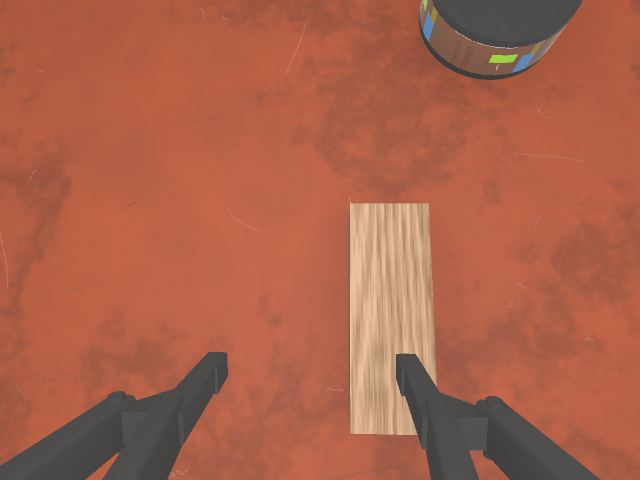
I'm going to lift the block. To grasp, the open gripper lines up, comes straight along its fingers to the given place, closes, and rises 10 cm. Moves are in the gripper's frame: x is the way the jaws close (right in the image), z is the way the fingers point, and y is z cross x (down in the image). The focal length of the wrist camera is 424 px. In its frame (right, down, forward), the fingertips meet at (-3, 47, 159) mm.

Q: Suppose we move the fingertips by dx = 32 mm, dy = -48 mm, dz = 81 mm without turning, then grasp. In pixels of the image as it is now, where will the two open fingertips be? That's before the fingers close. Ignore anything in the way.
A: (320, 220) and (436, 219)

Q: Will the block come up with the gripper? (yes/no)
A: yes
